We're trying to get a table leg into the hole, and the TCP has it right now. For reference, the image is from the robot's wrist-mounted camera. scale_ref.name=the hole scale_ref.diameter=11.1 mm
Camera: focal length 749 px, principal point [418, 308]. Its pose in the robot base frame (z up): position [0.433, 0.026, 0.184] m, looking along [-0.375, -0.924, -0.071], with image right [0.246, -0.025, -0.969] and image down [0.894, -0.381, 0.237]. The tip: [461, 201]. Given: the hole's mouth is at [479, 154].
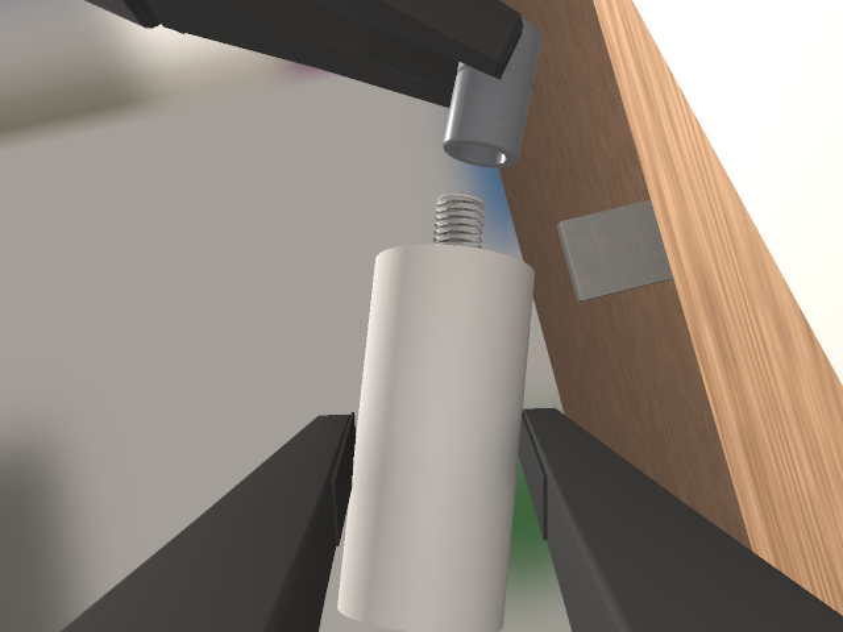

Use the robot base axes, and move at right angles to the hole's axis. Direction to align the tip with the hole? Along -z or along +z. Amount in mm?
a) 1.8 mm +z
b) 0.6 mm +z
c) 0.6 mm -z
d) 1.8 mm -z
d
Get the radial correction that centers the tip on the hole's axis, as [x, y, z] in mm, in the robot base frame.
[0.6, -1.0, -1.8]
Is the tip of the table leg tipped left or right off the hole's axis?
Left
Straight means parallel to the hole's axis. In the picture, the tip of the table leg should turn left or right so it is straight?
right
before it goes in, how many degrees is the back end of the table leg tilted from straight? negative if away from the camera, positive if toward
+6°
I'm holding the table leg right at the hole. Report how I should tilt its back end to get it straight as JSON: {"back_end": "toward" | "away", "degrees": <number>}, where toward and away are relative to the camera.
{"back_end": "away", "degrees": 6}
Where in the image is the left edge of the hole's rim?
[453, 149]
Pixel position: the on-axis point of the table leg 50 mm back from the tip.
[436, 447]
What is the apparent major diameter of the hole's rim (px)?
53 px
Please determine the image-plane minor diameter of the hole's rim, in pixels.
17 px
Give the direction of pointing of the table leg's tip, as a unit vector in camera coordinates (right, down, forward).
[0.11, -0.97, 0.21]
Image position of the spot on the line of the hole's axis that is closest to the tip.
[470, 204]
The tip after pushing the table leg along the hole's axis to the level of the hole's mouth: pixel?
[471, 151]
